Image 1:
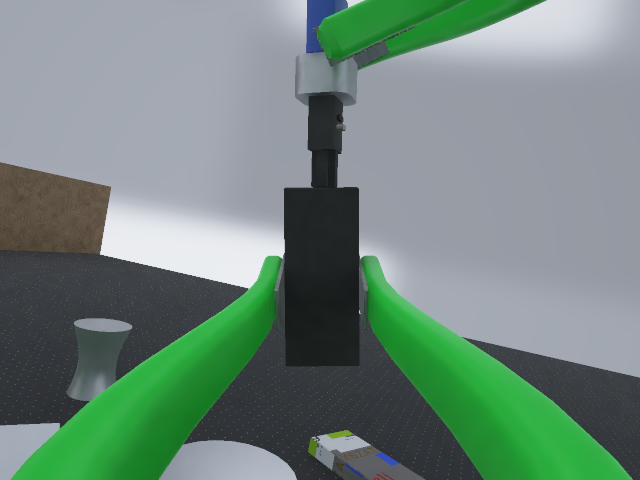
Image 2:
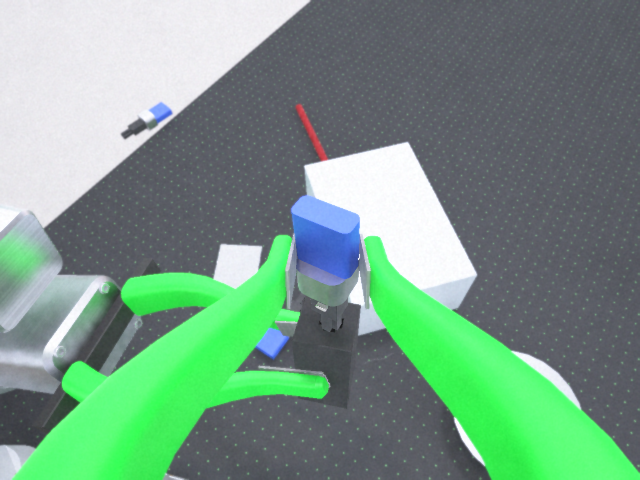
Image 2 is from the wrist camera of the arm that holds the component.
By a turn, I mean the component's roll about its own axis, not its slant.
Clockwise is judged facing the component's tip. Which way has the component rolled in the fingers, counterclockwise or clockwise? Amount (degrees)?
30° counterclockwise
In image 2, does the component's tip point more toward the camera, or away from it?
away
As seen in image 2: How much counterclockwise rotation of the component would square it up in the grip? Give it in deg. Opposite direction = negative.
30
